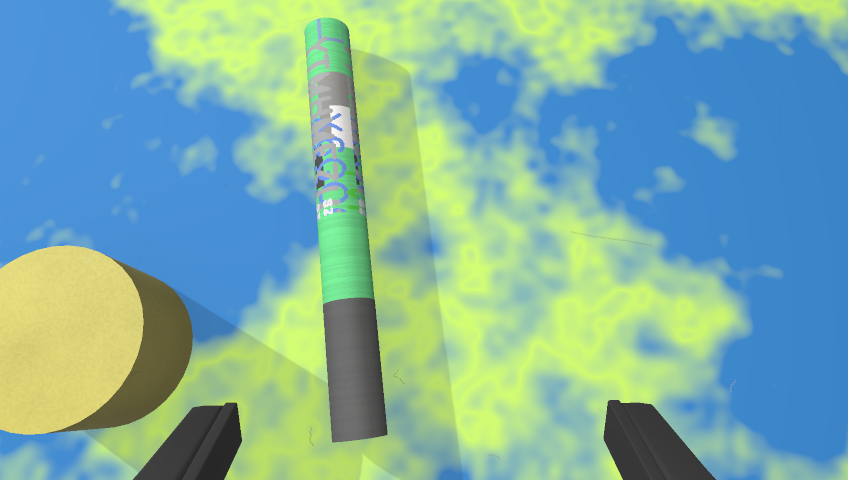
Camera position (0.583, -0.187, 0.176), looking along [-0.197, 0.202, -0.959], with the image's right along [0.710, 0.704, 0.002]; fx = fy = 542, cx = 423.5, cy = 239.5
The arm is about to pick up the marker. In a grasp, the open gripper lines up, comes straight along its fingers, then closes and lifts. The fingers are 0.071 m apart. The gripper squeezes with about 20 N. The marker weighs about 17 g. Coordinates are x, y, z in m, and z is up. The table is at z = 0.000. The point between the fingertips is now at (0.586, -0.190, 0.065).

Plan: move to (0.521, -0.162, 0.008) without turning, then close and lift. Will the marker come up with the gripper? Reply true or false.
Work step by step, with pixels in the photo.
Open fingertips: (234, 203) and (450, 202)
Their height above the table: 0.008 m
Way in: clear.
The fingers overlap it by 0.013 m from their tips.
Width at the pads: 0.016 m
Once gripped, the pads press on it about 10° from head-on.
Weight: about 17 g
Center of mass: (341, 214)
The pads can hold that.
Answer: true
